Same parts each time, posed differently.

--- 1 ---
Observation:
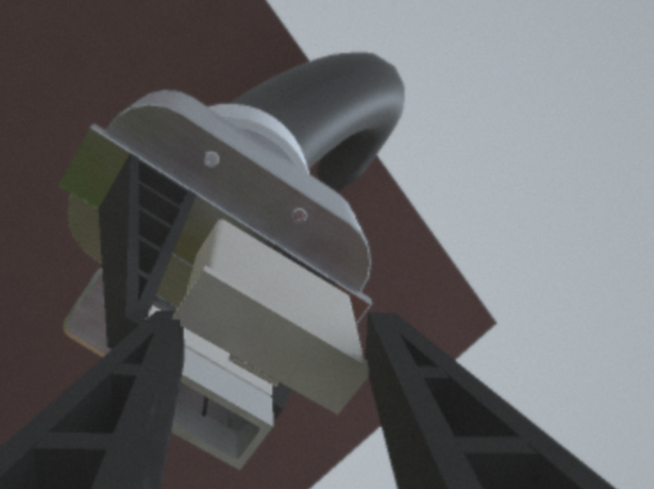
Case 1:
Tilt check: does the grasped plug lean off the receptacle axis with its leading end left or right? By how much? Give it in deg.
1° right
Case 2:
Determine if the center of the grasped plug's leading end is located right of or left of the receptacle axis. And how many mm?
13.0 mm right
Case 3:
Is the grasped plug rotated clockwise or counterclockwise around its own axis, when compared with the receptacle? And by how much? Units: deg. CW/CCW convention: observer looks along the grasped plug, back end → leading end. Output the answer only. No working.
1° counterclockwise
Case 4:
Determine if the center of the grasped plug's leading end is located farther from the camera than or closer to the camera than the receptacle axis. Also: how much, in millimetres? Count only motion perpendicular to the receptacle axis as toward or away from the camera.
29.8 mm closer
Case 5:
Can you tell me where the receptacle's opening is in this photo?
(190, 411)
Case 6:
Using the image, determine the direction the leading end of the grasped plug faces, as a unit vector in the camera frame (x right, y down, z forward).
[0.03, -0.43, 0.90]

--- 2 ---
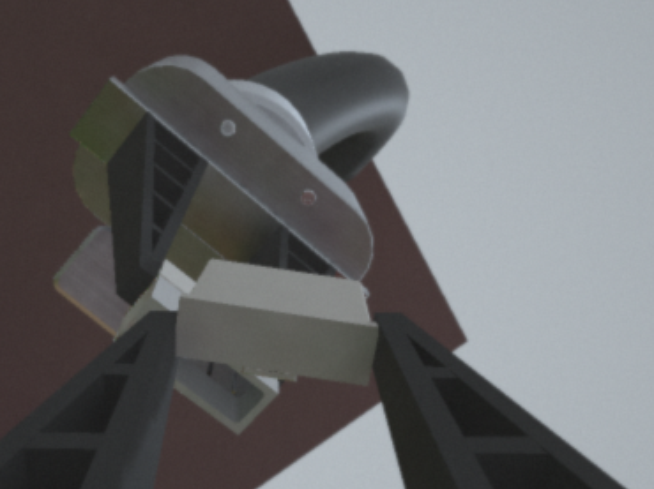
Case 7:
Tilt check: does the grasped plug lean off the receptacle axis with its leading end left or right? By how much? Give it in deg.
4° right
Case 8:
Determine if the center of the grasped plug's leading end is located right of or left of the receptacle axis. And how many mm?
14.4 mm right
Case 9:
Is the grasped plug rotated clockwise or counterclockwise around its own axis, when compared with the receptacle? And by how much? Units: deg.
33° counterclockwise
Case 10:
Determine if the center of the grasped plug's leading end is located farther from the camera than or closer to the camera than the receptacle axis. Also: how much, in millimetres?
17.5 mm closer
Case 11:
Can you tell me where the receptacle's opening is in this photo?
(196, 368)
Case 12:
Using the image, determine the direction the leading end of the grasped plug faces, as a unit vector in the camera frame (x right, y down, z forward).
[0.08, -0.31, 0.95]
